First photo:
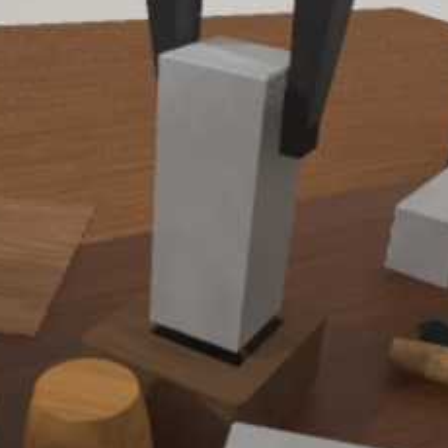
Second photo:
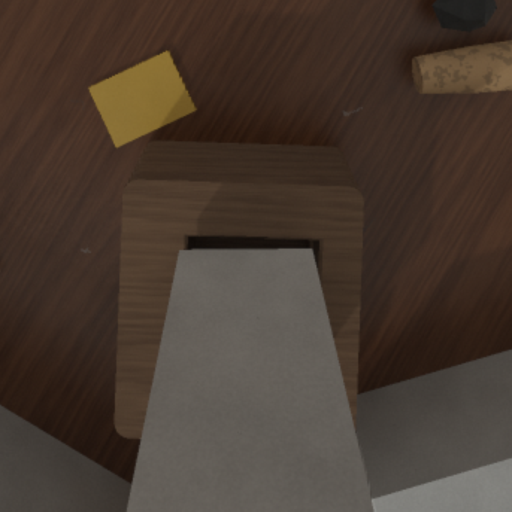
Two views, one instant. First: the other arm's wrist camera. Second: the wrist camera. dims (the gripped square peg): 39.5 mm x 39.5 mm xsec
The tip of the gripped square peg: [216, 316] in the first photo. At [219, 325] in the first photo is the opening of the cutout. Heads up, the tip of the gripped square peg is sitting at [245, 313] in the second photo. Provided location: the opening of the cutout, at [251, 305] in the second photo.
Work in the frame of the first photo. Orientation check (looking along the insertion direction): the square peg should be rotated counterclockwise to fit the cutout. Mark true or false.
False
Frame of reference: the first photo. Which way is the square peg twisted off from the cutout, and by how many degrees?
Counterclockwise, 2°
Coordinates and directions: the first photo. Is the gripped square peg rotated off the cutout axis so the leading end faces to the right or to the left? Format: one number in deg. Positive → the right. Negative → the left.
-1
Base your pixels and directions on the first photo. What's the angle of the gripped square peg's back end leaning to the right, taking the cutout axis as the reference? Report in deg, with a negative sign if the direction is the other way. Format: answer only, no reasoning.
1
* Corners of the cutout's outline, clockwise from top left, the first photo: [150, 331], [203, 291], [285, 320], [237, 365]
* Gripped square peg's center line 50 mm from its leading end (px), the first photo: [226, 203]
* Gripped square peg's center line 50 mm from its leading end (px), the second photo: [247, 460]
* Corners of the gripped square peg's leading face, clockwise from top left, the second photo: [182, 251], [308, 250], [309, 376], [182, 378]
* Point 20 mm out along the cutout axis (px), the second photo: [251, 351]
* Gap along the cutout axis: 4 mm
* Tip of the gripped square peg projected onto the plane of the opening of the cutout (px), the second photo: [246, 305]
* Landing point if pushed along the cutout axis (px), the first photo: [216, 324]
